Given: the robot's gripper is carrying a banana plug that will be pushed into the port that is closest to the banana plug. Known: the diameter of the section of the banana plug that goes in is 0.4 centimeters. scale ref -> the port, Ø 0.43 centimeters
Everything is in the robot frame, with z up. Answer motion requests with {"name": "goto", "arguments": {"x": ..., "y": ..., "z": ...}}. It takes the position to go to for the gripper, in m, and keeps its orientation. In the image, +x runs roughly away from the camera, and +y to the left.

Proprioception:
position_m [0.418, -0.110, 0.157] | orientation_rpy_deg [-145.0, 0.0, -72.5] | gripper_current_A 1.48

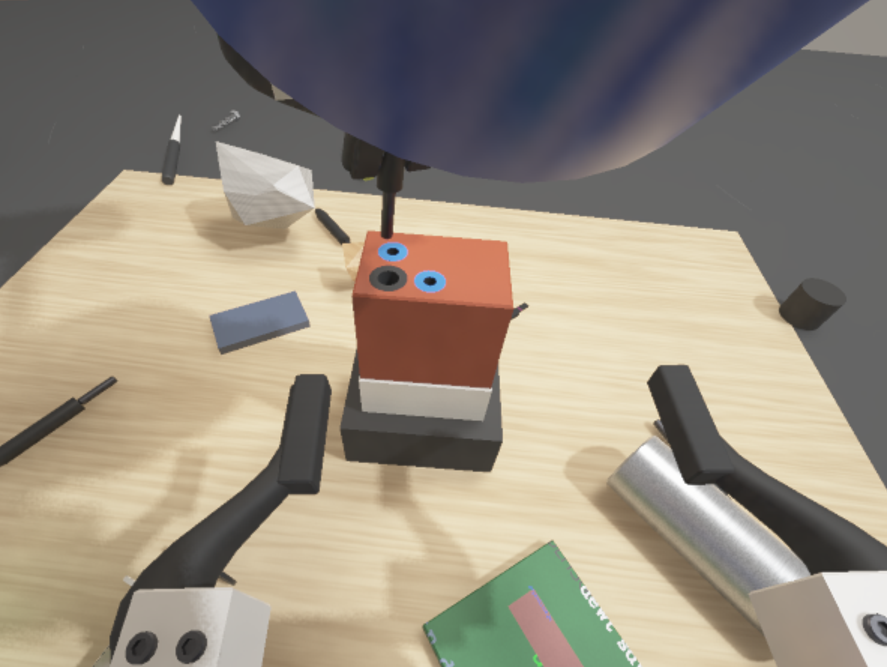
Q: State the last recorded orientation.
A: [-145.0, 0.0, -72.5]
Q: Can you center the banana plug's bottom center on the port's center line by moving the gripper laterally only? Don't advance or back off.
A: {"name": "goto", "arguments": {"x": 0.418, "y": -0.112, "z": 0.157}}
